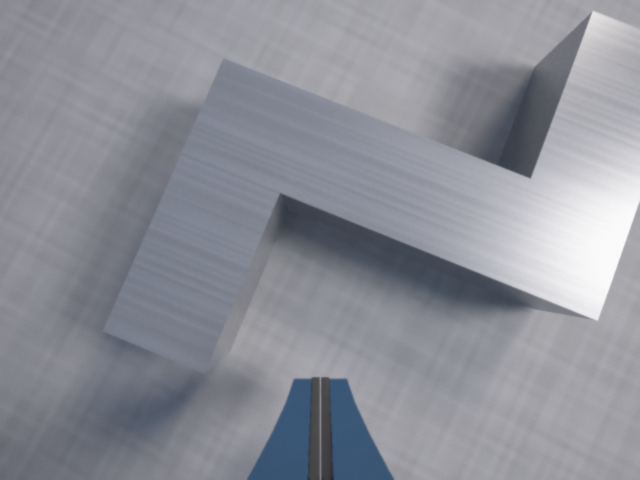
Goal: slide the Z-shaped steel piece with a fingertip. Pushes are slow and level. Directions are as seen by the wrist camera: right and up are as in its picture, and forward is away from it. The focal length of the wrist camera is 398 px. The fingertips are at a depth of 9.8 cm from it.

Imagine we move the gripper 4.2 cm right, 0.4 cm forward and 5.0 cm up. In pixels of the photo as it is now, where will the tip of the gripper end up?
[486, 191]

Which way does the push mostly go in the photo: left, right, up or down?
up

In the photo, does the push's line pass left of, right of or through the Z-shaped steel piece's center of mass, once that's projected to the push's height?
Right of it

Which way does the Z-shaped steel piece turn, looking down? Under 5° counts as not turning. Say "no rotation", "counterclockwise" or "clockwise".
counterclockwise
